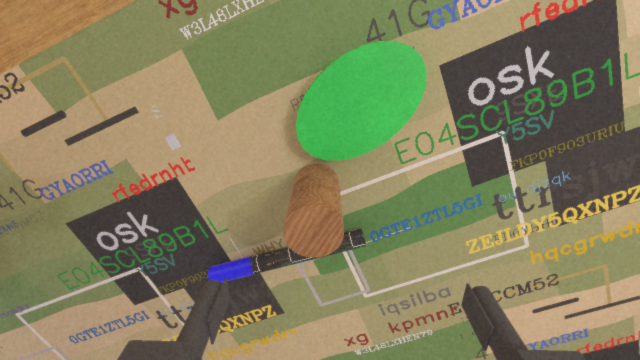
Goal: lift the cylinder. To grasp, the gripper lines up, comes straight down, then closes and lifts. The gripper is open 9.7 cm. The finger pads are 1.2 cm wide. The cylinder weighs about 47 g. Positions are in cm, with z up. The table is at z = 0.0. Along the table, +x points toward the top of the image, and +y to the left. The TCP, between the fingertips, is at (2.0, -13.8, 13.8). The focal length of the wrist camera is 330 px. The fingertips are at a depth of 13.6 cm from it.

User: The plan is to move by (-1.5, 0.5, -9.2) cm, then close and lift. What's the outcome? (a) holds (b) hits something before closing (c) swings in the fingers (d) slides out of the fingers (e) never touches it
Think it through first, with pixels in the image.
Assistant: Open fingertips: (259, 212) and (401, 215)
Their height above the table: 4.6 cm
Way in: clear.
The fingers overlap it by 2.5 cm from their tips.
Width at the pads: 3.7 cm
Once gripped, the pads press on it head-on.
Weight: about 47 g
Center of mass: (315, 205), 0.0 cm horizontally from the middle of where it's gripped
The pads can hold that.
Answer: a

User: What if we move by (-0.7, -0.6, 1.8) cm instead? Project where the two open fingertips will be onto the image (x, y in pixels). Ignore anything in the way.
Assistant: (233, 336) and (495, 343)
